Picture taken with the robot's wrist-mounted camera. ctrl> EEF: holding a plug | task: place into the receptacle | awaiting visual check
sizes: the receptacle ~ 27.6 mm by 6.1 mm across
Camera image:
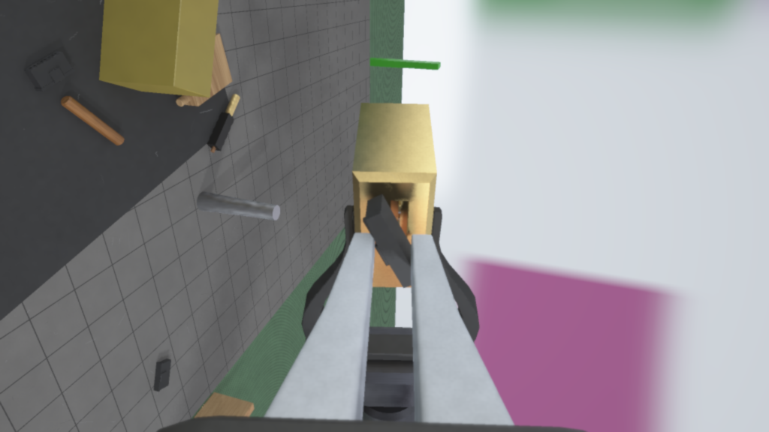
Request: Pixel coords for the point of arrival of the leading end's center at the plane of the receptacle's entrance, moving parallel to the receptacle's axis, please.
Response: (393, 221)
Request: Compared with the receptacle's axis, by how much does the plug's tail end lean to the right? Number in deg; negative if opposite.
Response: 0
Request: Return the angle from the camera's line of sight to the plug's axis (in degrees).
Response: 32
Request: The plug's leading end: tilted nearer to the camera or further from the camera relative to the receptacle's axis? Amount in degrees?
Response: 10° further
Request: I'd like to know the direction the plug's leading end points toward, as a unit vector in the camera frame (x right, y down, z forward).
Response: [0.03, -0.50, 0.87]
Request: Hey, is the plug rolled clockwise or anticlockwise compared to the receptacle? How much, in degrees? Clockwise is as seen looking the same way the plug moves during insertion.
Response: 27° anticlockwise
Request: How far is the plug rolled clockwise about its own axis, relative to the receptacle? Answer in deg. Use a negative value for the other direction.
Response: -27
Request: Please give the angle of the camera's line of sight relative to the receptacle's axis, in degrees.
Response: 42
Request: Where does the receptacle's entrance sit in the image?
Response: (398, 231)
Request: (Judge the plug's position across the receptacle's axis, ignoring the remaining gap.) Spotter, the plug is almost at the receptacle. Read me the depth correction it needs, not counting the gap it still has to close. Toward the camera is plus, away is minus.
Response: -4.7 mm
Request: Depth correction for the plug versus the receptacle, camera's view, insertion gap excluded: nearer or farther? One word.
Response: farther
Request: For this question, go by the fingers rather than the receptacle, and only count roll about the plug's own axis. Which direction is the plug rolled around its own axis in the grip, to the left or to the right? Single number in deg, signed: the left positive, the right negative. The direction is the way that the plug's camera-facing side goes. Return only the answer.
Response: 27
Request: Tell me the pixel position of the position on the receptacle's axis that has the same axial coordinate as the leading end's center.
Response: (399, 238)
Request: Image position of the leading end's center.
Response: (393, 228)
